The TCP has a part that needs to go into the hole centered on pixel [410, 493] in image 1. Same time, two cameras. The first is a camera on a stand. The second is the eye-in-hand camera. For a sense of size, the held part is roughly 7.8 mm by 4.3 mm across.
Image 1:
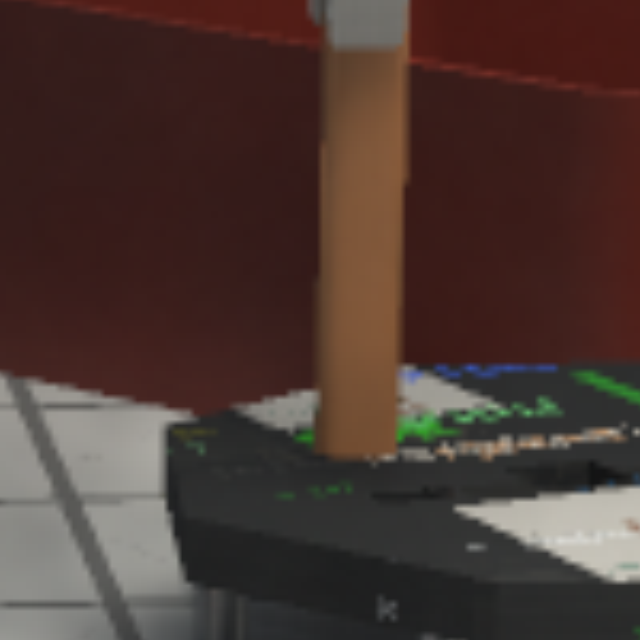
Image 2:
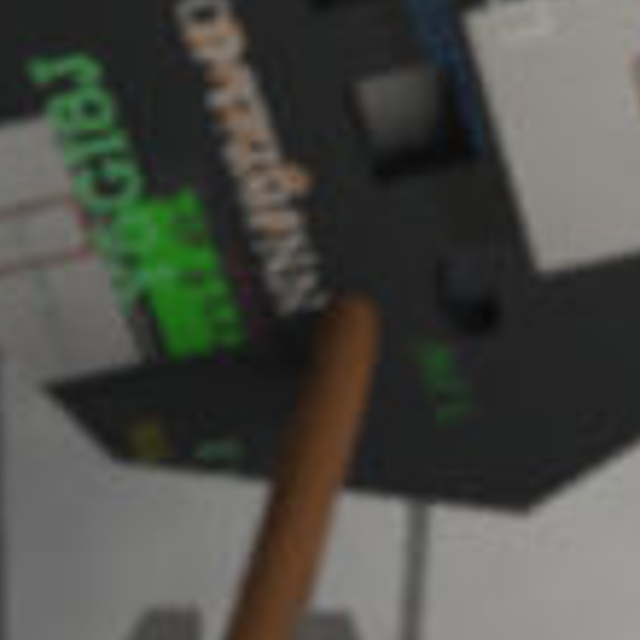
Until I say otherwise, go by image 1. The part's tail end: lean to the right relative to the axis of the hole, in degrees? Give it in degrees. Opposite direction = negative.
1
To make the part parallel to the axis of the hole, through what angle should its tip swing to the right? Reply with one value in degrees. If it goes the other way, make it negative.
1
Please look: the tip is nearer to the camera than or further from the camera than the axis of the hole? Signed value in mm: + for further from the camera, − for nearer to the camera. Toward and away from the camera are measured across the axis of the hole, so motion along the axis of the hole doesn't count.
9
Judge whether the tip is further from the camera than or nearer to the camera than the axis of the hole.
further
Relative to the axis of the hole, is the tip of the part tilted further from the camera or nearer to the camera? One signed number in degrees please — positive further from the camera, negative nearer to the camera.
-5
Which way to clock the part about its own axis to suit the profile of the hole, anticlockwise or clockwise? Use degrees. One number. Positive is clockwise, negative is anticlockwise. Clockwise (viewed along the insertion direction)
-17
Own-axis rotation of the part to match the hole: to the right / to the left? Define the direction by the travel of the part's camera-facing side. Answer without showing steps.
right
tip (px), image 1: (356, 452)
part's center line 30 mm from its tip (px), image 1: (364, 127)
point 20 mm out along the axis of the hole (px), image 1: (412, 276)
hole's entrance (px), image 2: (466, 297)
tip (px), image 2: (348, 337)
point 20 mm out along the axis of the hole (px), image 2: (462, 439)
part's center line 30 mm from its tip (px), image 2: (286, 558)
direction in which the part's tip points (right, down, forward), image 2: [0.13, -0.35, 0.93]
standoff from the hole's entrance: 2 mm
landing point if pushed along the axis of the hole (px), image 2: (350, 326)
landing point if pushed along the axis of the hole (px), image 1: (355, 470)
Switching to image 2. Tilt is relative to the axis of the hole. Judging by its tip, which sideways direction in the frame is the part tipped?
Right
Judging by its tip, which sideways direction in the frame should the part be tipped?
Left
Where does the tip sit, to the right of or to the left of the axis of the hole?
left
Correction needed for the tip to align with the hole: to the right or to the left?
right
